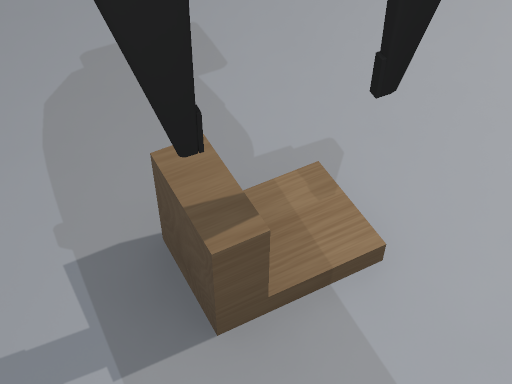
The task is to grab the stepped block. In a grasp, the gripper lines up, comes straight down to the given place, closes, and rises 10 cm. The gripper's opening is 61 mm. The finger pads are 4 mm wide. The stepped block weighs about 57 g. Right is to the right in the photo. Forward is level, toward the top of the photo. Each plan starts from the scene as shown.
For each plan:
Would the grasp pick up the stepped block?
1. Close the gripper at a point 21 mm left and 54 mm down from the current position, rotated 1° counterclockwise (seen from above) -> Yes.
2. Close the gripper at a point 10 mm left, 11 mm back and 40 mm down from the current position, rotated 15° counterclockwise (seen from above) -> Yes.
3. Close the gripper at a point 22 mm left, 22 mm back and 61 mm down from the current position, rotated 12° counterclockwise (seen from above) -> Yes.
